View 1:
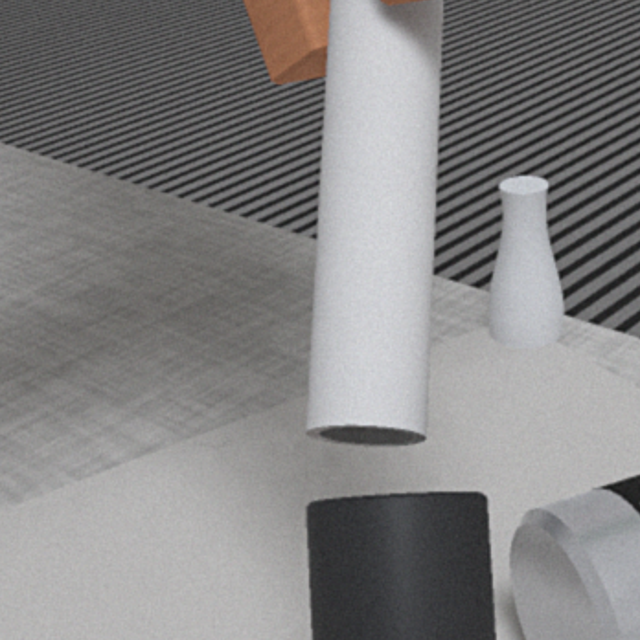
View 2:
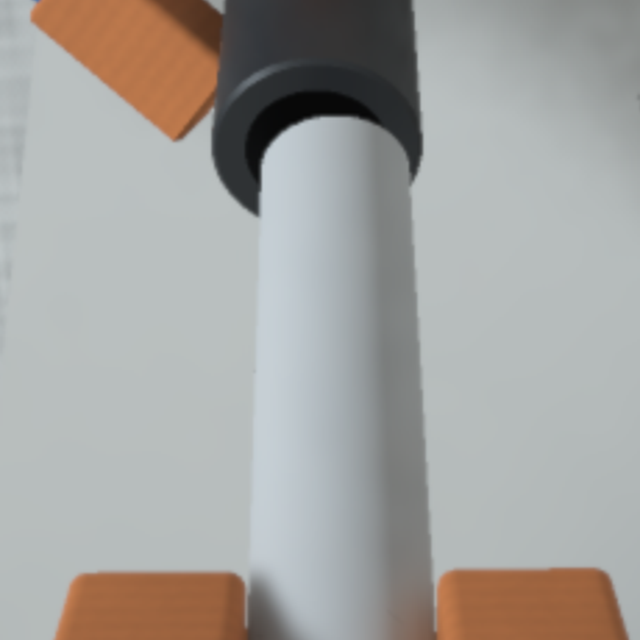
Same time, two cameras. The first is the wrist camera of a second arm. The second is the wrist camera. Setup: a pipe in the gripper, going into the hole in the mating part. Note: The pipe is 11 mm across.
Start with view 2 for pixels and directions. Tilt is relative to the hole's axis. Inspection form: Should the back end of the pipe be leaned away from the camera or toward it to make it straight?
The back end should be leaned 7° toward the camera.
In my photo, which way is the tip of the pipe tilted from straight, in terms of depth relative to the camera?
Toward the camera
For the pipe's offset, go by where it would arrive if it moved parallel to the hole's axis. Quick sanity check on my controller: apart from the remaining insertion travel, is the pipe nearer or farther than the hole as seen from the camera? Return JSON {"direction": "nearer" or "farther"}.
{"direction": "nearer"}
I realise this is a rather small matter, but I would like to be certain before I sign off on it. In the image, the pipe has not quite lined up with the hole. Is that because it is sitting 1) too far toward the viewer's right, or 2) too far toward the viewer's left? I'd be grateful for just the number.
1
